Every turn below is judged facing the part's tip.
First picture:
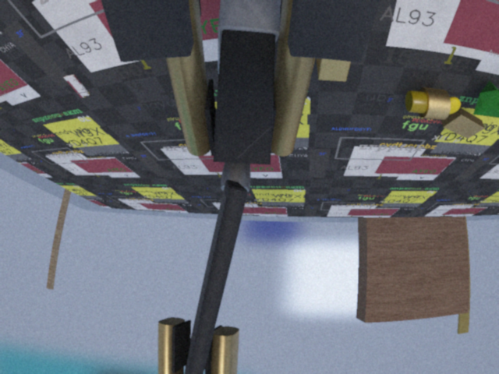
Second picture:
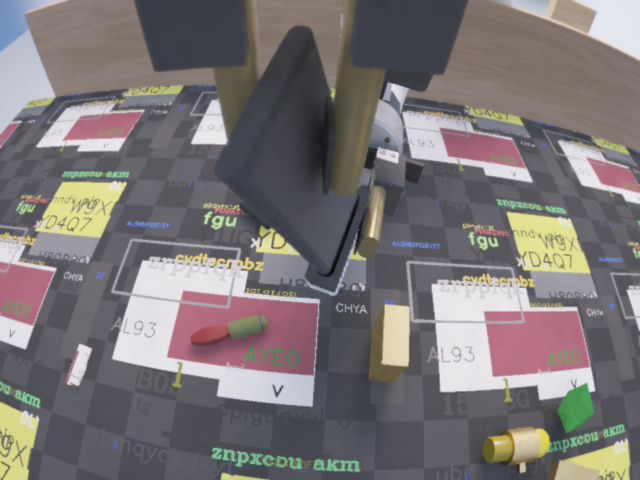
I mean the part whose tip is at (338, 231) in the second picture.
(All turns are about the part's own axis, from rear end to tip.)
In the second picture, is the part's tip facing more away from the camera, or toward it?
away
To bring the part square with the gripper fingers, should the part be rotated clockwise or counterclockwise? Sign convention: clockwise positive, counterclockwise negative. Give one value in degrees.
22
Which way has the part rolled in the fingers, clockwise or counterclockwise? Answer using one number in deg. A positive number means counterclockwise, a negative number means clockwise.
22
